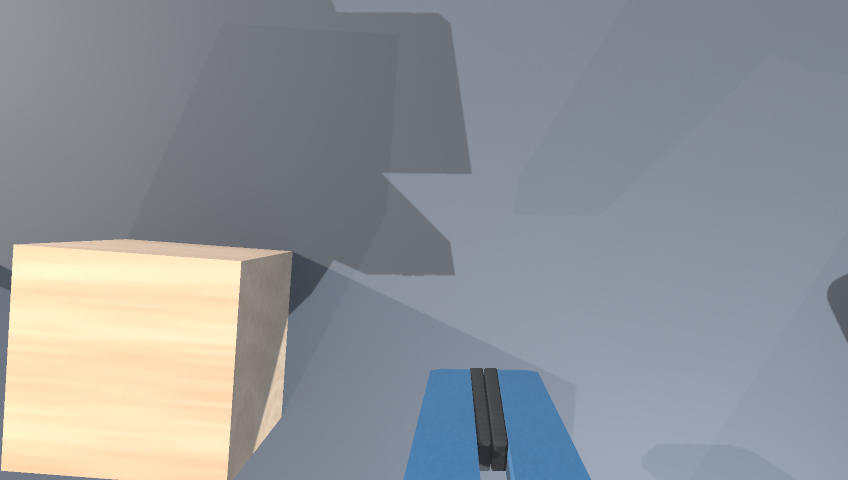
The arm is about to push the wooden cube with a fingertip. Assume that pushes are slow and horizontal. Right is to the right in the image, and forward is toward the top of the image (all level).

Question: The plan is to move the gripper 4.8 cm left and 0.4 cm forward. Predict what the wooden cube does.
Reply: It slides along with almost no turn.

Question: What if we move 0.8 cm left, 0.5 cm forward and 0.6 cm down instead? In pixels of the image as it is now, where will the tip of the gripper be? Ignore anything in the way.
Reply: [437, 348]

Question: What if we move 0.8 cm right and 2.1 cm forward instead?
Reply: [523, 268]

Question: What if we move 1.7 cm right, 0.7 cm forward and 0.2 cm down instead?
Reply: [573, 338]
